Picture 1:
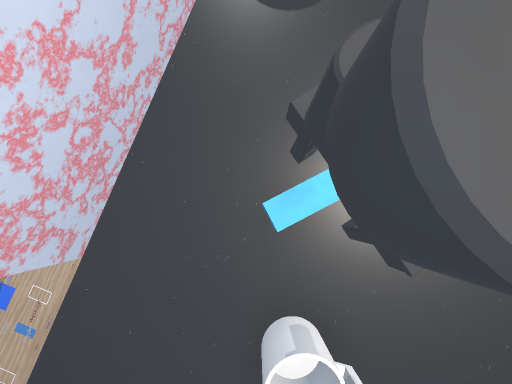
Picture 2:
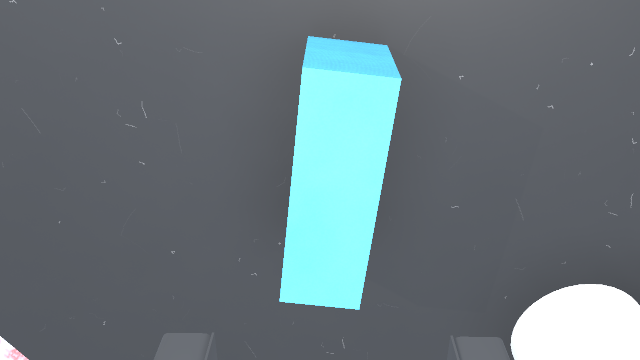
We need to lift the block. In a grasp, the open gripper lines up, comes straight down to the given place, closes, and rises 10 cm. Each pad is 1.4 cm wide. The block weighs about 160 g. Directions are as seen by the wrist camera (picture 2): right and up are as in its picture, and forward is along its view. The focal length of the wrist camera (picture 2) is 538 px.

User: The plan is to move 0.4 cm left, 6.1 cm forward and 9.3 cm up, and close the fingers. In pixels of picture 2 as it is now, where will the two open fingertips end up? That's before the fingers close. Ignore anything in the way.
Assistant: (238, 50) and (397, 50)

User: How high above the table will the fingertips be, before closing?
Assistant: 3.1 cm

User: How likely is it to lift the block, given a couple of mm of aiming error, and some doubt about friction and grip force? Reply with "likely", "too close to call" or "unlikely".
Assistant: too close to call

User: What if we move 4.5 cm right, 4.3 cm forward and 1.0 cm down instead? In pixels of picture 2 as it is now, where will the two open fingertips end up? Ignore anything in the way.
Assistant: (373, 342) and (549, 345)

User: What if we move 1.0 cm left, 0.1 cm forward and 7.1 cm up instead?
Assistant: (178, 79) and (407, 80)

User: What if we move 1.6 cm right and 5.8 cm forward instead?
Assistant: (290, 302) and (453, 304)
